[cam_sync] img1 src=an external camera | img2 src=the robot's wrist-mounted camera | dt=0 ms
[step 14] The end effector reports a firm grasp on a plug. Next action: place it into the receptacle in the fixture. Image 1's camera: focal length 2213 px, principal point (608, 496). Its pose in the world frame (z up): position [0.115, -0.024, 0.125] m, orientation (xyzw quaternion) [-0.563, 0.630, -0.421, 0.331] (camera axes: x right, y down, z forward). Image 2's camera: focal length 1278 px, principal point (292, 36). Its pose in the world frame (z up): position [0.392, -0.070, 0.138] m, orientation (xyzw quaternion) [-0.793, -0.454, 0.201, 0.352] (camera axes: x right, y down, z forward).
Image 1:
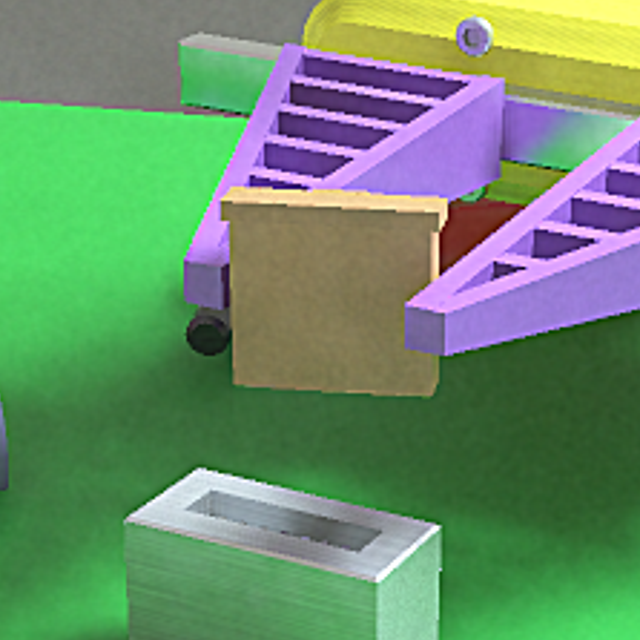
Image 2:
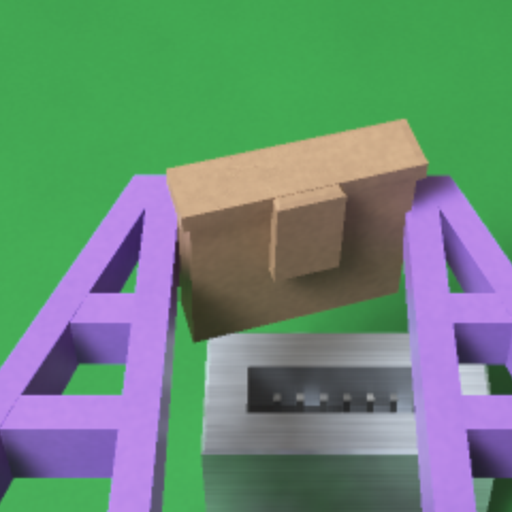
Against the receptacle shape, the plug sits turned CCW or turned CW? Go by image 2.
CCW

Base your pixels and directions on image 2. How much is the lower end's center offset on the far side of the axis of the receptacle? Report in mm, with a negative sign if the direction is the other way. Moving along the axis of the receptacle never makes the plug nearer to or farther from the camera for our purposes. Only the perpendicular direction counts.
-0.8

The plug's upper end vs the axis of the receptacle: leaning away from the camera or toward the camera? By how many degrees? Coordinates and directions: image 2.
Toward, 1.6 degrees

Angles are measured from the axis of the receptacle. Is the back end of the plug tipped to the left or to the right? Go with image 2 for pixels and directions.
right

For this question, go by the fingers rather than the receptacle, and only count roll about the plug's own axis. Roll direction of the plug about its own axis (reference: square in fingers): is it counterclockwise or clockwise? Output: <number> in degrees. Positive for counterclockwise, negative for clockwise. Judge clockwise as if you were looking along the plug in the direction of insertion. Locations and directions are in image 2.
17.5
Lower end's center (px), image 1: (337, 384)
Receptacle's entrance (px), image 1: (283, 520)
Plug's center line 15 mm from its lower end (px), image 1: (335, 244)
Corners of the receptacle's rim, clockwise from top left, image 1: (183, 509), (211, 489), (384, 530), (359, 552)
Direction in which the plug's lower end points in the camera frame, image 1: [-0.03, 0.92, 0.39]
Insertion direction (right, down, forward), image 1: [-0.06, 0.90, 0.43]
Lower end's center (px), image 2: (289, 298)
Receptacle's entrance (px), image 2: (347, 389)
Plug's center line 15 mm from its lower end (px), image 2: (296, 200)
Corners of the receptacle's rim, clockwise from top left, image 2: (248, 366), (445, 366), (450, 413), (246, 413)
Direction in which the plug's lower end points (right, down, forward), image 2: [-0.04, 0.72, 0.69]
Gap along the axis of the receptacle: 16.8 mm
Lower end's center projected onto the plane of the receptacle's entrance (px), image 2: (289, 394)
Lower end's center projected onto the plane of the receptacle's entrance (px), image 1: (336, 530)

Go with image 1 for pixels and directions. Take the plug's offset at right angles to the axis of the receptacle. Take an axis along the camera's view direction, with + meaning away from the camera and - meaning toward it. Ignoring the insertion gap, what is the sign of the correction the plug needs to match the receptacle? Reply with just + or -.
+
